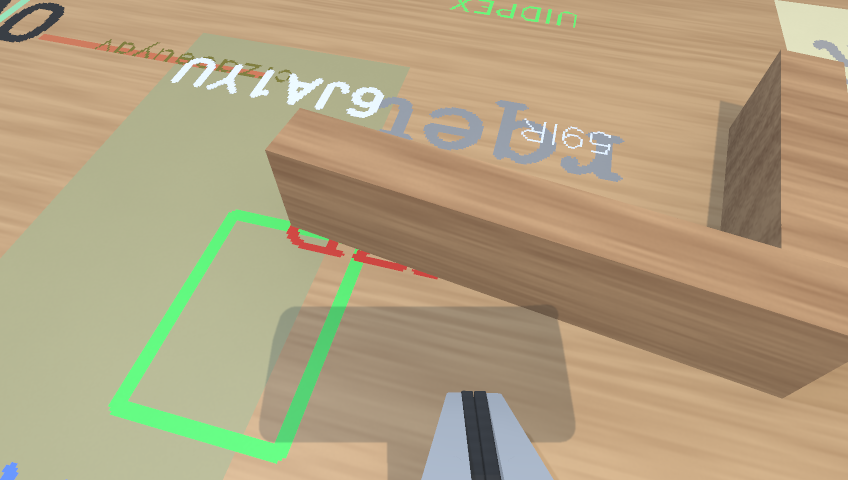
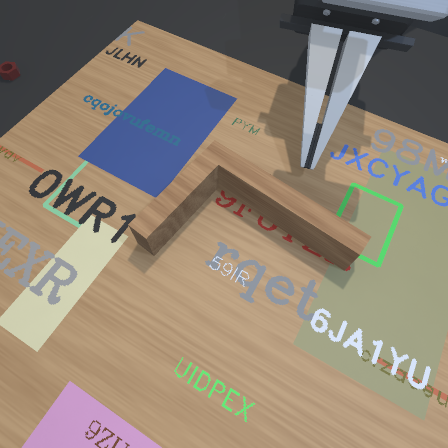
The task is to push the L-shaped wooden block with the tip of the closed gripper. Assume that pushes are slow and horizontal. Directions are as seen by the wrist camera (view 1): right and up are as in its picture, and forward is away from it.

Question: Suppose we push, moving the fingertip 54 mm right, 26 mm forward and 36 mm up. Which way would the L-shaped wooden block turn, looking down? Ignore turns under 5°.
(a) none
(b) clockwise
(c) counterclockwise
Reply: c

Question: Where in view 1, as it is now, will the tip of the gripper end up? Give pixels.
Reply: (672, 230)
